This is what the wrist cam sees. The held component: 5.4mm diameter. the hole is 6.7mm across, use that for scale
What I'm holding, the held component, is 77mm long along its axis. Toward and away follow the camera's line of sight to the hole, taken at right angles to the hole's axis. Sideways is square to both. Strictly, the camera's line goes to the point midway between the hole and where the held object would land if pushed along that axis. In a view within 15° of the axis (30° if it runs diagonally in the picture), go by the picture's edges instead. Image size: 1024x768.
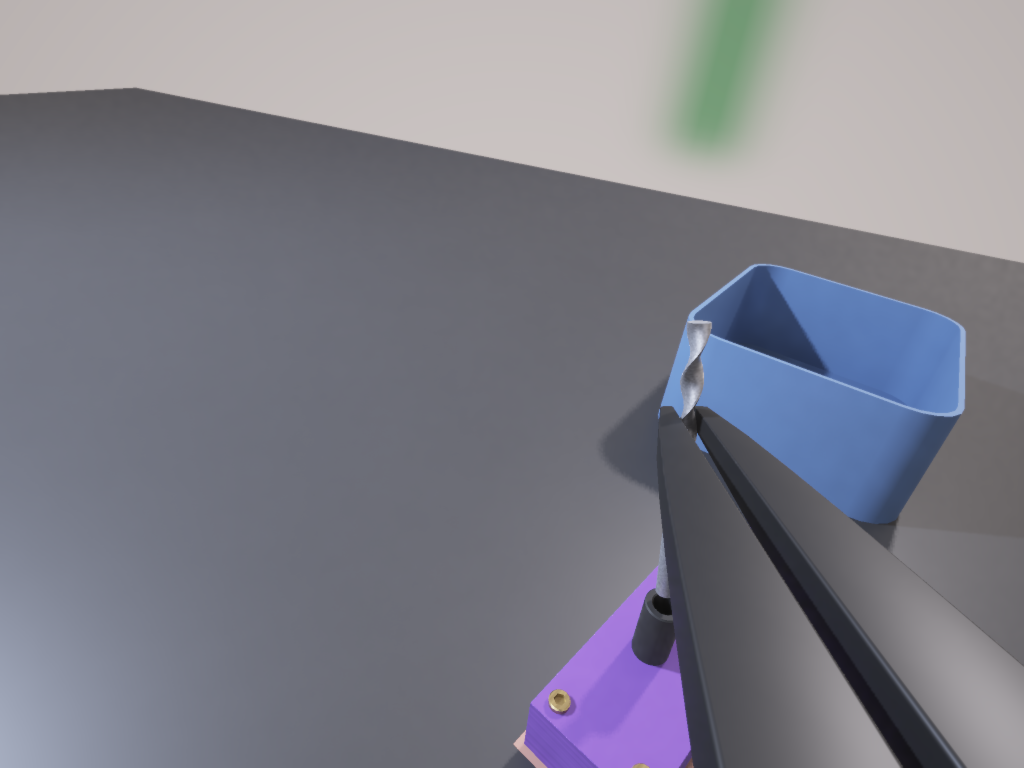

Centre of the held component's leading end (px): (665, 592)
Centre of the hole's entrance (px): (665, 603)
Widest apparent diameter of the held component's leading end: 16 px
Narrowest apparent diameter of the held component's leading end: 11 px
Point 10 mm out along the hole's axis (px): (673, 580)
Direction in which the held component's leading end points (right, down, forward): [0.00, 0.92, 0.39]
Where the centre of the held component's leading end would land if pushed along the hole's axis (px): (663, 599)
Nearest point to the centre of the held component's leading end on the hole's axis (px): (667, 596)
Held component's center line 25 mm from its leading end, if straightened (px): (686, 530)
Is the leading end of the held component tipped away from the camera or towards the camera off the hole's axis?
Towards
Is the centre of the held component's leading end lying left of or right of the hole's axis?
Left
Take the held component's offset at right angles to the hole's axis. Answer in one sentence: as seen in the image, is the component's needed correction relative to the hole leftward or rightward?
Its needed correction is rightward.
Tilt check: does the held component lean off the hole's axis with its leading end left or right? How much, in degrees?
9 deg right
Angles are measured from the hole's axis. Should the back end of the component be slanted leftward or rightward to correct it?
It should be slanted rightward.
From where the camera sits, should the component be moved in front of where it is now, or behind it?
in front
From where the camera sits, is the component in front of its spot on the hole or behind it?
behind
